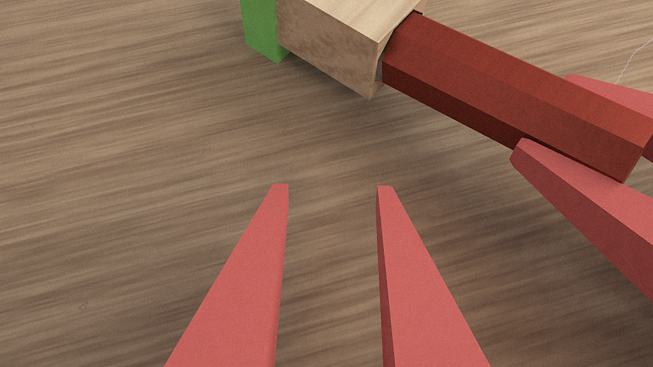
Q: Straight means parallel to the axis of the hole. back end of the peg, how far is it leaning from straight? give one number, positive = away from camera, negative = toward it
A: -6°

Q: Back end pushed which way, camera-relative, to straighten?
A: Away from the camera.

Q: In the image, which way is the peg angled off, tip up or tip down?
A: Tip down

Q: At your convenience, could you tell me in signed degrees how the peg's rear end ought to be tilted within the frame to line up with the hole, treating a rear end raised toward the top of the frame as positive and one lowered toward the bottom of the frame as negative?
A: -4°
